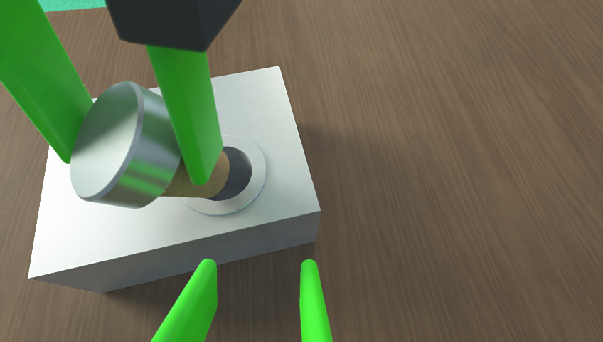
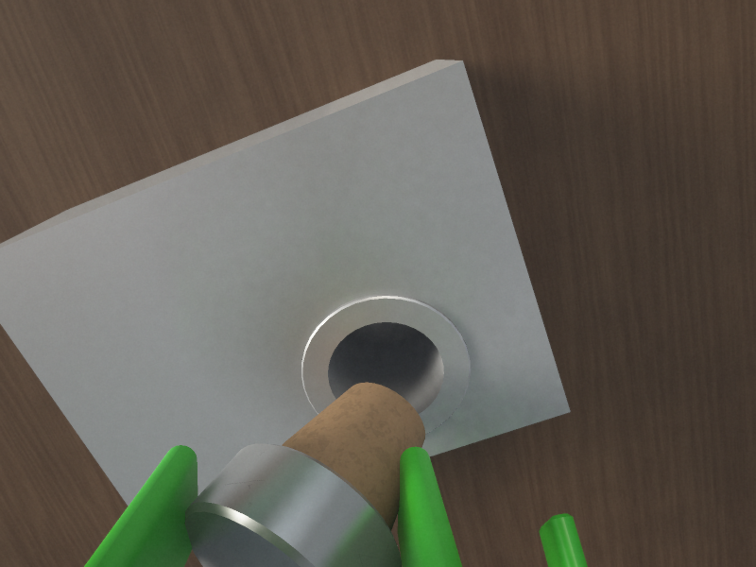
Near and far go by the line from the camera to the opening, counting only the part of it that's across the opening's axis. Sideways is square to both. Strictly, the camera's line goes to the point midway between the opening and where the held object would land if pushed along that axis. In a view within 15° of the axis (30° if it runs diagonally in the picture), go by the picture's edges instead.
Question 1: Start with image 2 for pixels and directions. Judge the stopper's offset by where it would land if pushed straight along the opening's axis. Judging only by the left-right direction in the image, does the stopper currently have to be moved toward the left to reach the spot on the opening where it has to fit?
No

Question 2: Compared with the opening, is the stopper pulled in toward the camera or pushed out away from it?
Pushed out

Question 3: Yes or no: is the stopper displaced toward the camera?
No

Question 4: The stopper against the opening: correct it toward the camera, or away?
toward the camera

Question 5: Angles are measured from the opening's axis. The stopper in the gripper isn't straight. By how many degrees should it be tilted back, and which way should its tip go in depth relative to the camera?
13°, tip away from the camera

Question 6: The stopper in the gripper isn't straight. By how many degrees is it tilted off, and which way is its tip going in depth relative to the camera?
13°, tip toward the camera

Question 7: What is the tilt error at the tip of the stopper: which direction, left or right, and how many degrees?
Right, 31°
